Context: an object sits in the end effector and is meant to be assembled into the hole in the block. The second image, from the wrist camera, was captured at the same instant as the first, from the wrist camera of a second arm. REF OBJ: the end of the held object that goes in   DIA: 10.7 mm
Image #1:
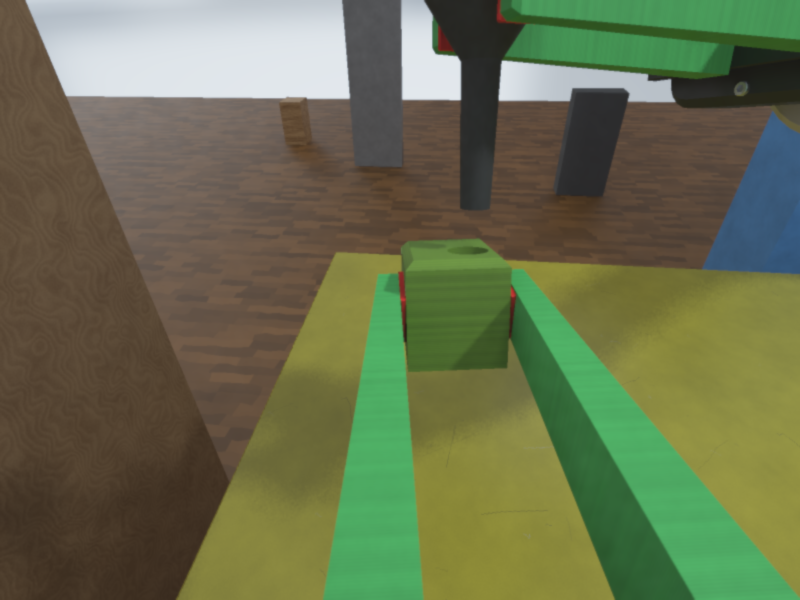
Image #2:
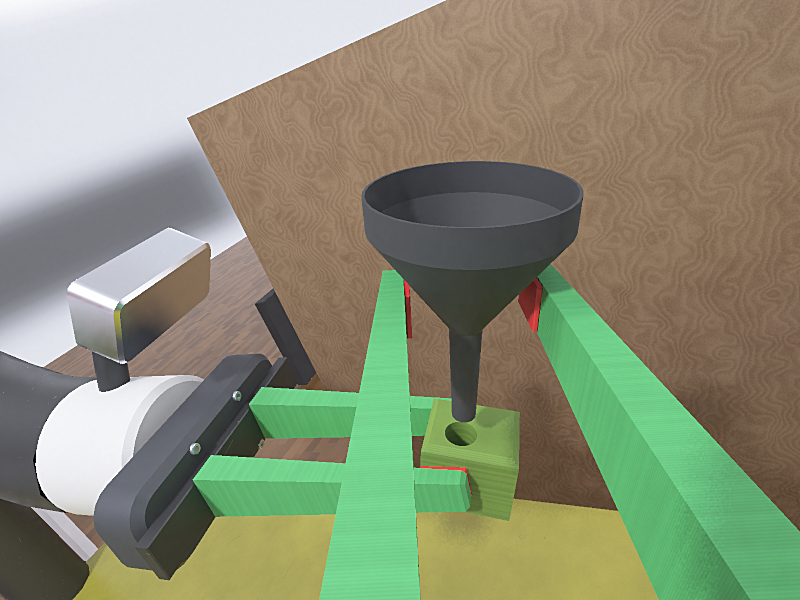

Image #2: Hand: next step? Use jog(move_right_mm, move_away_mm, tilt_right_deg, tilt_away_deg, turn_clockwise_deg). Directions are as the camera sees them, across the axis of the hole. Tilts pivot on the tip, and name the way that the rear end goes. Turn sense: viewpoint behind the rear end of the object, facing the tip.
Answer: jog(-0.4, 2.0, 3, 1, 0)
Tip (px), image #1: (475, 208)
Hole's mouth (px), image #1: (467, 250)
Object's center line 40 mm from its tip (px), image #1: (481, 52)
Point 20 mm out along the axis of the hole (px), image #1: (468, 180)
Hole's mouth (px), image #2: (460, 433)
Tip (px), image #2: (463, 413)
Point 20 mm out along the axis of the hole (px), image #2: (464, 393)
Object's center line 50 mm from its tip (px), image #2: (466, 293)
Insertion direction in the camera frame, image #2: [0.01, 0.86, 0.51]
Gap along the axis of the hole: 12.2 mm
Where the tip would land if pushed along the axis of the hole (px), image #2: (461, 437)
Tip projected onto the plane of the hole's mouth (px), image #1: (474, 249)
